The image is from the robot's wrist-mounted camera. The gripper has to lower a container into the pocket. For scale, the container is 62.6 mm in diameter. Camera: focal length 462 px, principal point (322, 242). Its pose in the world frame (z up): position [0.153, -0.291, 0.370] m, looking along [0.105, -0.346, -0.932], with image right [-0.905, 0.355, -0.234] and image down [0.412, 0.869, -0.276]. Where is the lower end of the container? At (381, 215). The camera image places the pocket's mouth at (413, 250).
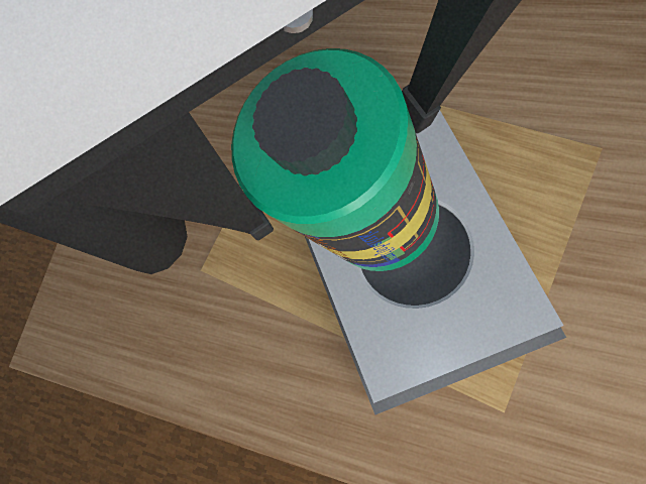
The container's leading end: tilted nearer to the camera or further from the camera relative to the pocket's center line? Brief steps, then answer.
Leading end at (381, 215)
50 mm back along its center line: (357, 186)
If it were straight, that would be at (368, 178)
The difference has a component of 4.7 px nearer to the camera
At about 2.03 px/mm, that's 4.7 / 2.03 = 2.3 mm
Its rear end leans asin(2.3 / 50) = 3° that way, so its leading end points further from the camera
=> Further
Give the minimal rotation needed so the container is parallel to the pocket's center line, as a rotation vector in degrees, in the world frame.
[2, -7, 0]
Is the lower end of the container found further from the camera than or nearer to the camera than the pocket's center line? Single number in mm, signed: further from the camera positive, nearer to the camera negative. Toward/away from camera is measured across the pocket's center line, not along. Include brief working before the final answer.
Leading end at (381, 215), pocket at (413, 250)
Gap along the axis ≈ 43.7 mm
Pushed straight in, it lands at (389, 237)
Its miss has a component of 18.0 px further from the camera
Scale that way ≈ 1.52 px/mm
Offset = 18.0 / 1.52 = 11.8 mm
=> 11.8
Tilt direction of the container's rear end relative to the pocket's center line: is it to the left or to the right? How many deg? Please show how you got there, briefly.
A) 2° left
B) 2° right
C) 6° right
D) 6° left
Leading end at (381, 215)
50 mm back along its center line: (357, 186)
If it were straight, that would be at (368, 178)
The difference has a component of 12.1 px to the left
At about 2.24 px/mm, that's 12.1 / 2.24 = 5.4 mm
Its rear end leans asin(5.4 / 50) = 6° that way, so its leading end points to the right
=> D
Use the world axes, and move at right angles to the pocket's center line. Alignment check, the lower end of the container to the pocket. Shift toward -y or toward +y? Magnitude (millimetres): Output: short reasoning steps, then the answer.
Move to the right ≈ 12.3 mm, along [-0.99, 0.16, 0.00]
Move further from the camera ≈ -11.8 mm, along [-0.16, -0.99, 0.00]
y: 12.3 × 0.16 + -11.8 × -0.99 = 13.6 mm
=> 13.6 mm +y
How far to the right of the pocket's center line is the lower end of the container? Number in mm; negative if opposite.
-12.3
